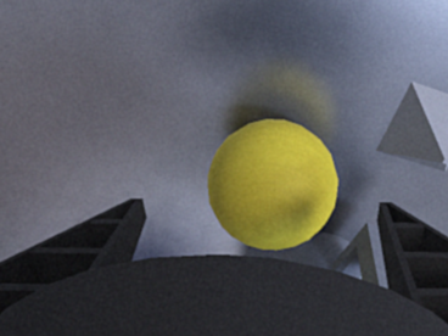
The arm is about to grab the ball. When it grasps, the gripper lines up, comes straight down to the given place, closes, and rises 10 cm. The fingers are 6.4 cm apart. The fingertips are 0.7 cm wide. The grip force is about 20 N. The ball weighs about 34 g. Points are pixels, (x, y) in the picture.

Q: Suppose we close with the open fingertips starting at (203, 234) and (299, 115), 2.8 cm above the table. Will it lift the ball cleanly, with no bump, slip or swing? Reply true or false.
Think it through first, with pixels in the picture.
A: Way in: clear.
The fingers overlap it by 1.9 cm from their tips.
Width at the pads: 4.4 cm
Once gripped, the pads press on it about 20° from head-on.
Weight: about 34 g
Center of mass: (273, 184), 1.0 cm horizontally from the middle of where it's gripped
The pads can hold that.
Answer: true
